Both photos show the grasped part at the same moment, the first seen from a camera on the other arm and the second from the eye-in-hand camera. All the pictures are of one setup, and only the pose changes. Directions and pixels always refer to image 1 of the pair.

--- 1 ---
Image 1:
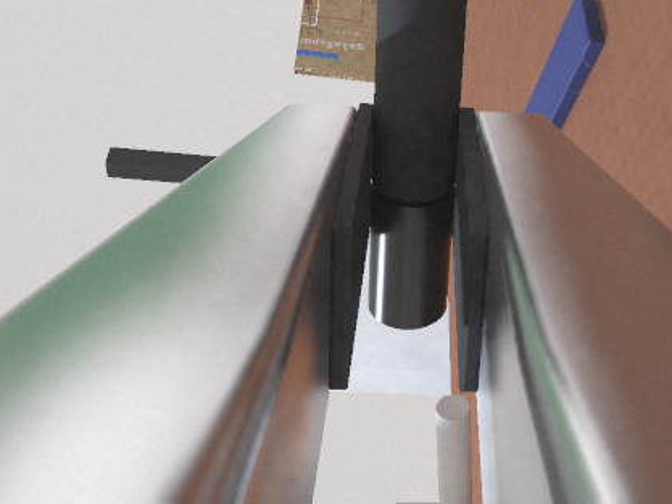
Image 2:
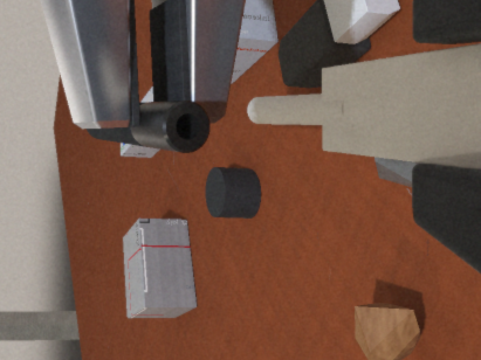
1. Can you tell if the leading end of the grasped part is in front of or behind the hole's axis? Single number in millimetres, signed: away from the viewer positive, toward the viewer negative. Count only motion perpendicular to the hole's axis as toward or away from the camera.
-2

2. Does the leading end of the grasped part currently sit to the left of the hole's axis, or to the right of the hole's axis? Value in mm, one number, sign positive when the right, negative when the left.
5

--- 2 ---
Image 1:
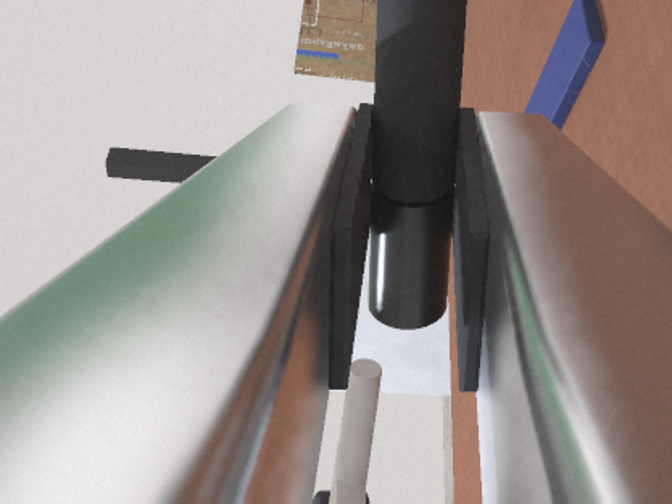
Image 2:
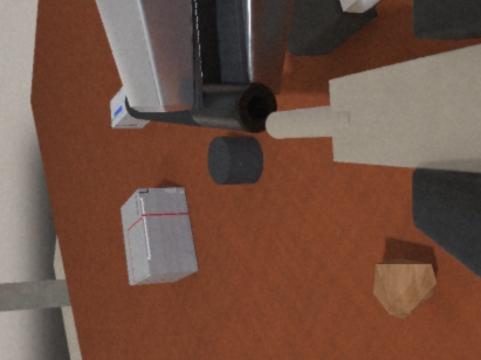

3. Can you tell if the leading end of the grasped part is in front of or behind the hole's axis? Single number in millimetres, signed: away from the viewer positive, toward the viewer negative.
2

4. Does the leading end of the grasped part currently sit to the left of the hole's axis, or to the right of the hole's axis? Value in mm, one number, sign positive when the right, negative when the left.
-4
